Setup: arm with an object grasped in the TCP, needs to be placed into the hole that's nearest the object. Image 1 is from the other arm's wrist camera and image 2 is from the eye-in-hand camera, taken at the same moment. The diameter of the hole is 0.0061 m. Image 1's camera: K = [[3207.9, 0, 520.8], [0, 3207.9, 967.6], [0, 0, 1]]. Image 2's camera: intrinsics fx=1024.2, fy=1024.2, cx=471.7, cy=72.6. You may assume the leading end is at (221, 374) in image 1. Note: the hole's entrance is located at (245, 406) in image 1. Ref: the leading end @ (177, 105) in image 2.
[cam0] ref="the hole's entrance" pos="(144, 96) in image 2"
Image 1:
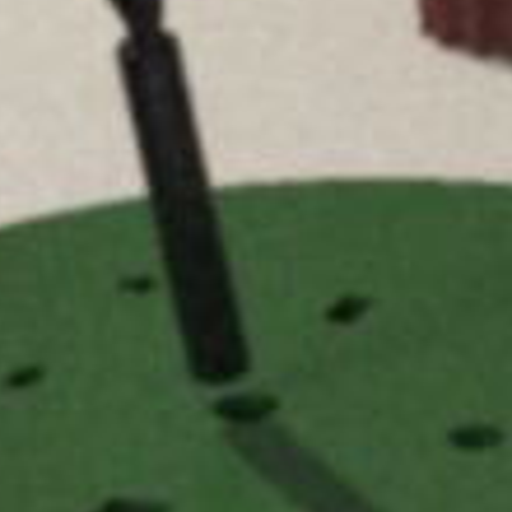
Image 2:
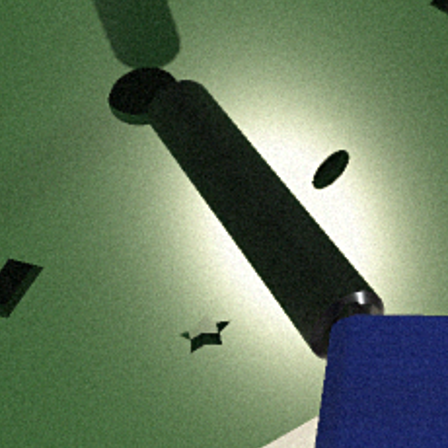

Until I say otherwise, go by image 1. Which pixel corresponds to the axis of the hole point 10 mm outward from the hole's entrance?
(235, 298)
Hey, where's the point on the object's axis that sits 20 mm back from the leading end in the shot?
(172, 159)
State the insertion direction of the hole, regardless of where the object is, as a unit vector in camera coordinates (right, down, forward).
[0.03, 0.83, 0.56]
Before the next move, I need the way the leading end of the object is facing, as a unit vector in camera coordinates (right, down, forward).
[0.15, 0.78, 0.61]
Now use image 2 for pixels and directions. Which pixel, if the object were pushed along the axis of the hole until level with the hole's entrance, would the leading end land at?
(166, 82)
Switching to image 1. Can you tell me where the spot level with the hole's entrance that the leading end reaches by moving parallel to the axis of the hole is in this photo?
(225, 414)
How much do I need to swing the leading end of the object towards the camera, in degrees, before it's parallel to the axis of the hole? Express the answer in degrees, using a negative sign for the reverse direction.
3.5
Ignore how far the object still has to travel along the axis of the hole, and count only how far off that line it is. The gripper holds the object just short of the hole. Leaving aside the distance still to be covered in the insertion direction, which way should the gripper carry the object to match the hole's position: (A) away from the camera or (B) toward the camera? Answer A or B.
A
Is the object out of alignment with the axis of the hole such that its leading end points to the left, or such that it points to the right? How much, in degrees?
7.0° right
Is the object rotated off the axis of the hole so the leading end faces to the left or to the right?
right
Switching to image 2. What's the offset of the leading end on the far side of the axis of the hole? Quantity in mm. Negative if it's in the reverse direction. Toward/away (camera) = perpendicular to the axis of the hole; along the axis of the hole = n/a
-0.6
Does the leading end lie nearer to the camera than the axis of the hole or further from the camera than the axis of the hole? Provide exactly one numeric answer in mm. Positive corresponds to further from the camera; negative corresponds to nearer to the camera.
-0.6
